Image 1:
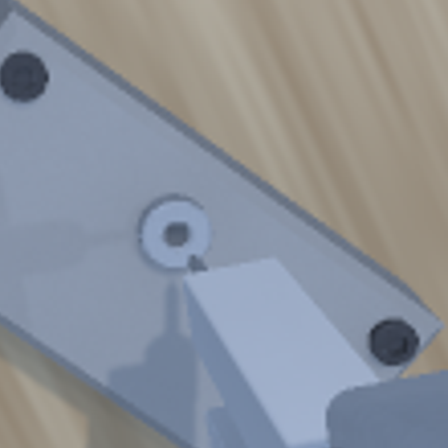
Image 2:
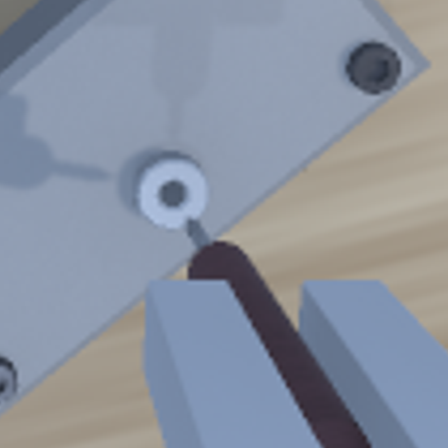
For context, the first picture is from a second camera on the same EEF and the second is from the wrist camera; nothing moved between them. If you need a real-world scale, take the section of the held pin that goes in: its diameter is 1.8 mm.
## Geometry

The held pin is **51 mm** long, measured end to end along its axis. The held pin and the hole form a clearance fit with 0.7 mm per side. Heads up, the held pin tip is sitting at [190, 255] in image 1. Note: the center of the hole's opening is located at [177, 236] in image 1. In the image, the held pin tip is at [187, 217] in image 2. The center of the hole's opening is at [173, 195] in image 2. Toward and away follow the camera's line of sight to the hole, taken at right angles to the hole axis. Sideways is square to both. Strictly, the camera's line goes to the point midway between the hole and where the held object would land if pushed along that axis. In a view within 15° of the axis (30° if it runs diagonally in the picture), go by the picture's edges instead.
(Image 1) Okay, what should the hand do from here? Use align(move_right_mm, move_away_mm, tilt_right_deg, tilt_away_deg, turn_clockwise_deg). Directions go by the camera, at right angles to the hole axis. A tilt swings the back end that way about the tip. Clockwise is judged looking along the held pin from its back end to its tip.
align(-0.1, 0.1, 0, 0, 0)
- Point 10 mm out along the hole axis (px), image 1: [196, 267]
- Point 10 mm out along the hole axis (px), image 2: [192, 228]
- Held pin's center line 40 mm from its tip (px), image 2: [294, 398]
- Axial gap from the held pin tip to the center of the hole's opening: 6.6 mm
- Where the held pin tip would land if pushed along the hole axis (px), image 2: [175, 196]
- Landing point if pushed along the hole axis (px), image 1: [178, 235]
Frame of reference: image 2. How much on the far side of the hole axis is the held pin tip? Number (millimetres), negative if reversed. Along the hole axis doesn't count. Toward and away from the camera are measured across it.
0.1
